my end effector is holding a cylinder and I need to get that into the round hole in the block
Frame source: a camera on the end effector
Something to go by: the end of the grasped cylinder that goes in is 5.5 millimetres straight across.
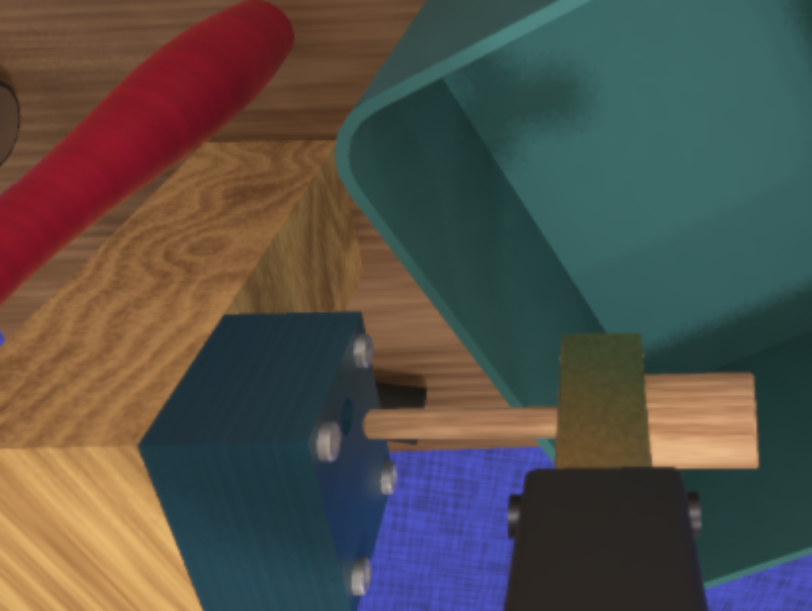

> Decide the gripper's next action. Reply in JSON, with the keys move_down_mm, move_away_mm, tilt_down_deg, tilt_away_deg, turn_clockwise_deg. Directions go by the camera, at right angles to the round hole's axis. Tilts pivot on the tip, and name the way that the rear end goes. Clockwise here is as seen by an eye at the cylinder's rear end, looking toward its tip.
{"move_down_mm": -1.5, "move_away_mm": -2.8, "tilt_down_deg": 0, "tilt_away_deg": 11, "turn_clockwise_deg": 0}
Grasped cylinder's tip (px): [366, 424]
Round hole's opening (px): [347, 416]
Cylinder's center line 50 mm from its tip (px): [628, 421]
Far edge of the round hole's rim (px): [352, 416]
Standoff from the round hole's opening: 2.9 mm
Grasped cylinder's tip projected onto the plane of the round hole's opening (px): [351, 424]
